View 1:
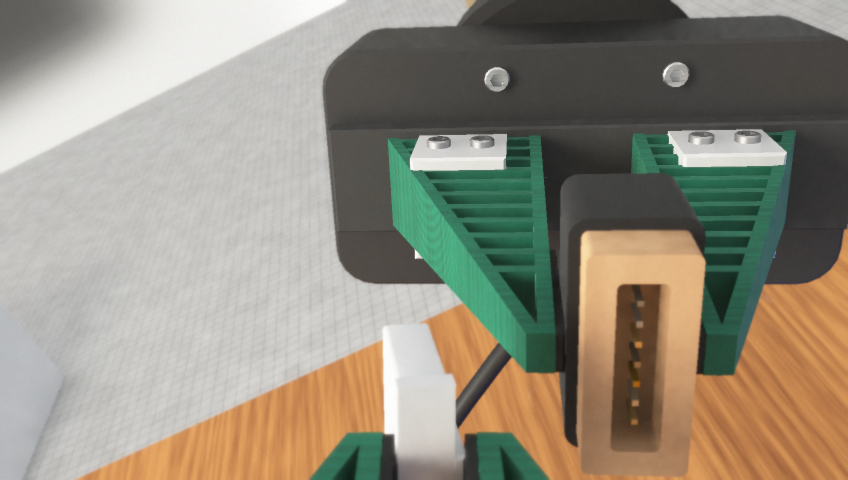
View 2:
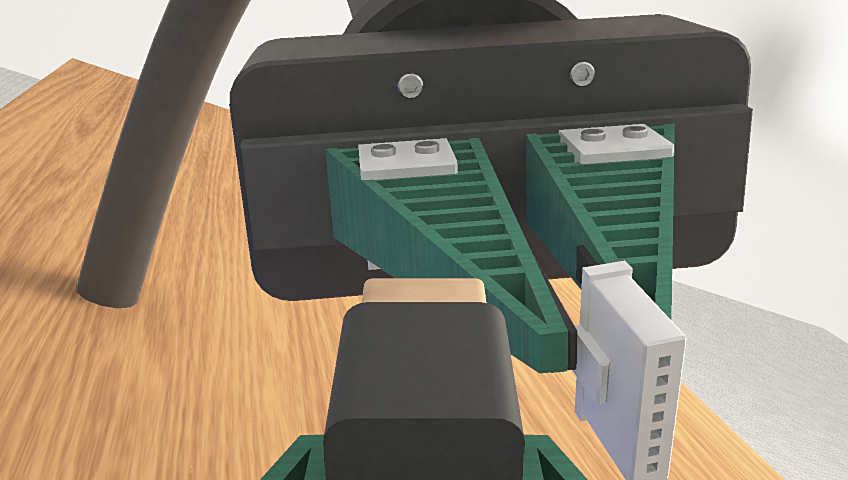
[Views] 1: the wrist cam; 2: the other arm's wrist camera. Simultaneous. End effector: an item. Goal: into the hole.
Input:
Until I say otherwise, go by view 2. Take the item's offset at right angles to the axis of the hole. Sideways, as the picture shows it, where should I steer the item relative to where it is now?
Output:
Further left

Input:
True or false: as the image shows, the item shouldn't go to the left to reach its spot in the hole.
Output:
False

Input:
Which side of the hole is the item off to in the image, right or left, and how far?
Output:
Right, 24 mm

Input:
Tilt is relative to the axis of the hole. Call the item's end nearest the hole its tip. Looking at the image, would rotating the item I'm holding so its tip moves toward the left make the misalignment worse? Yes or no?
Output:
No

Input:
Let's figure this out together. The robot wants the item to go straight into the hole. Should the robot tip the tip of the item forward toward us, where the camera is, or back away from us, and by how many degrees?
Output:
Forward toward us, 4.8 degrees.

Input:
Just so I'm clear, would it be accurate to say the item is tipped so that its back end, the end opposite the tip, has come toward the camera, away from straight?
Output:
Yes

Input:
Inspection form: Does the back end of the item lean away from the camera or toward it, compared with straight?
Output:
The back end leans 4.8° toward the camera.

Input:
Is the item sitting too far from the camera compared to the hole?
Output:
Yes

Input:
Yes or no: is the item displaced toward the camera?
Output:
No
